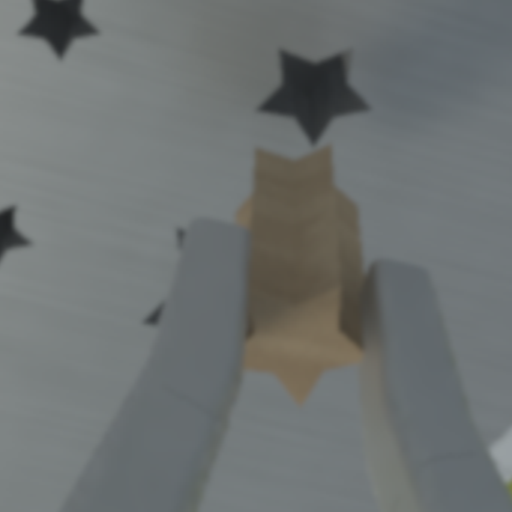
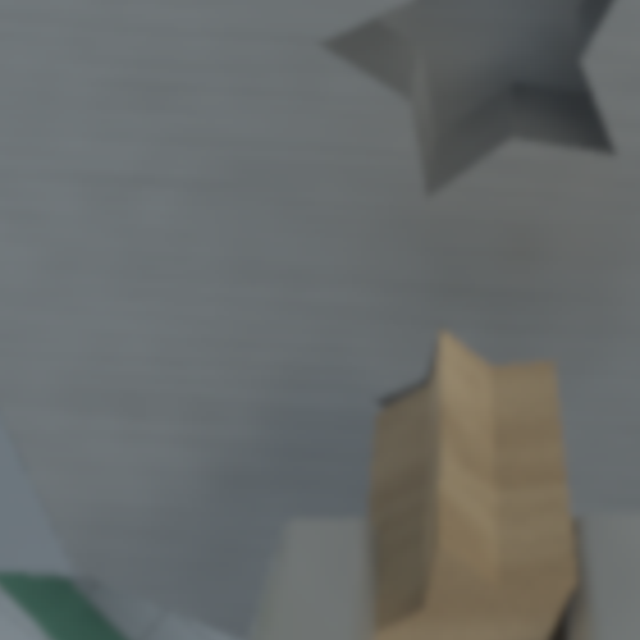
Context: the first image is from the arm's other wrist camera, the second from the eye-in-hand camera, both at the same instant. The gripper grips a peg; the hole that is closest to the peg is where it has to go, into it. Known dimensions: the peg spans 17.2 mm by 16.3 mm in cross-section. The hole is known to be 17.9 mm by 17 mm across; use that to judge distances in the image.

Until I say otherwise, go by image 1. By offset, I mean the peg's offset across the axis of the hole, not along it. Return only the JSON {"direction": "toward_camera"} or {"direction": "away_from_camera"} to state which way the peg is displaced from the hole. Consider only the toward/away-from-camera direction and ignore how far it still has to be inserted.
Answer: {"direction": "away_from_camera"}
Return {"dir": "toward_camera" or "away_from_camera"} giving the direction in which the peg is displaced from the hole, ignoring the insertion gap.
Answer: {"dir": "away_from_camera"}
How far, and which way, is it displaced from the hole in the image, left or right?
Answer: 4.1 mm left
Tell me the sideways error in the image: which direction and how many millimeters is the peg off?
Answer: Left, 4.1 mm
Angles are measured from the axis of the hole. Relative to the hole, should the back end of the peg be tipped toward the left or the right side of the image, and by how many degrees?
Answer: Toward the right side, 2.4 degrees
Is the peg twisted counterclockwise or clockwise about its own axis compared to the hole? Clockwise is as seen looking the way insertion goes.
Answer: counterclockwise
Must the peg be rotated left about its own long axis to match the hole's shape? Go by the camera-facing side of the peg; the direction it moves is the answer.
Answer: no
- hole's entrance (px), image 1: (314, 93)
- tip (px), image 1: (296, 191)
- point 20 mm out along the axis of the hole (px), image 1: (324, 168)
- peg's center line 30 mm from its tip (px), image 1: (296, 339)
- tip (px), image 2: (474, 412)
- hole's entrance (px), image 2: (466, 407)
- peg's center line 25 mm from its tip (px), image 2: (477, 592)
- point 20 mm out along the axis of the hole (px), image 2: (457, 531)
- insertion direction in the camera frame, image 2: [0.04, -0.28, 0.96]
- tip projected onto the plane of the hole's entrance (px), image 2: (479, 334)
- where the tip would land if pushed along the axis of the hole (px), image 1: (291, 137)
